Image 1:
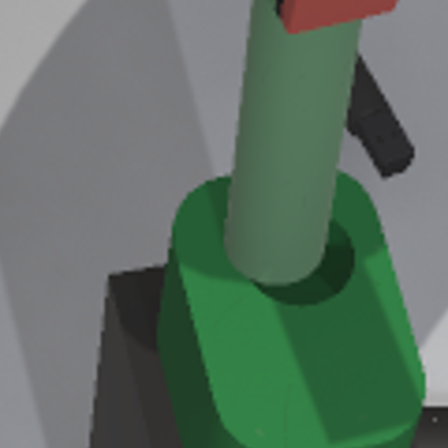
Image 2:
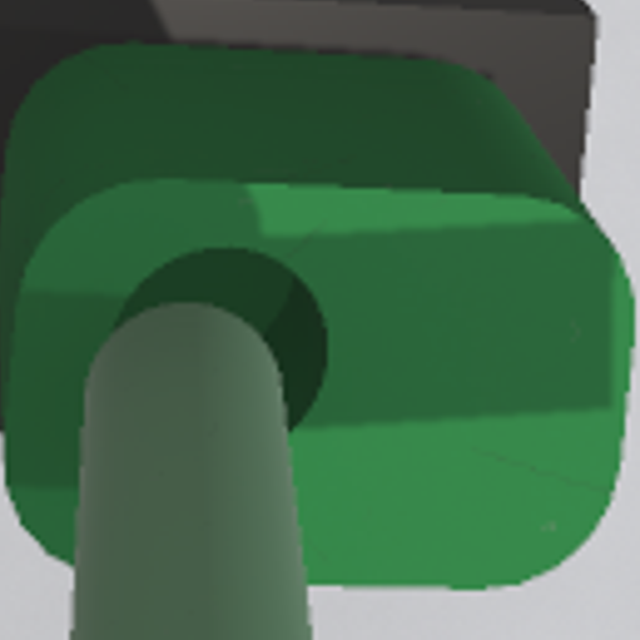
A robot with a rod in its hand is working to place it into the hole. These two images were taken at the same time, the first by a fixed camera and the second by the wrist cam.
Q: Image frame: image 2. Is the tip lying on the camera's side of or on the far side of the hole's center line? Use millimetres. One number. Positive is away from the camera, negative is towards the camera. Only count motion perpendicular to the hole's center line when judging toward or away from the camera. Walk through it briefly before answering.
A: Image 2: tip at [183, 399], hole at [218, 355]
Image 1: tip at [274, 242], hole at [298, 256]
Let g be the gap along the axis, d the offset away from image 2's camera, and s the offset to the right in image 2
s ≈ -3.5 mm
In image 2 it looks 2.4 mm out along the axis: 0.43 g + 0.9 d + 0.02 s = 2.4
In image 1 it looks 1.3 mm out along the axis: 0.51 g - 0.59 d - 0.63 s = 1.3
Solving: g = 0.9 mm, d = 2.3 mm
So: 2.3
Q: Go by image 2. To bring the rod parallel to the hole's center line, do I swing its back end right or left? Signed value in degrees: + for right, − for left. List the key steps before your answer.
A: Tip at [183, 399]
30 mm back along its center line: [190, 605]
If it were straight, that would be at [227, 604]
The difference has a component of 36.7 px left
At about 15.03 px/mm, that's 36.7 / 15.03 = 2.4 mm
Its back end leans asin(2.4 / 30) = 5° that way, so its tip points right
So: 5
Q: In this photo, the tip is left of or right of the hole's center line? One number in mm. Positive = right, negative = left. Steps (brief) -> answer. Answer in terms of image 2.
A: Tip at [183, 399], hole at [218, 355]
Gap along the axis ≈ 0.8 mm
Pushed straight in, it lands at [182, 394]
Its miss has a component of 44.2 px left
Scale that way ≈ 12.52 px/mm
Offset = 44.2 / 12.52 = 3.5 mm
So: -3.5
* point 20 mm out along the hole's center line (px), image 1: [313, 189]
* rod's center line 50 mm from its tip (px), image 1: [302, 41]
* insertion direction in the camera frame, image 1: [0.03, 0.42, 0.91]
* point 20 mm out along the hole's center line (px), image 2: [250, 478]
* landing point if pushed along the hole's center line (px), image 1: [274, 245]
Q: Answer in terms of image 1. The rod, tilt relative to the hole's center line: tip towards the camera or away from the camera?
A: towards
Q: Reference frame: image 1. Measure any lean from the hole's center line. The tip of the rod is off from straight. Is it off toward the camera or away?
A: toward
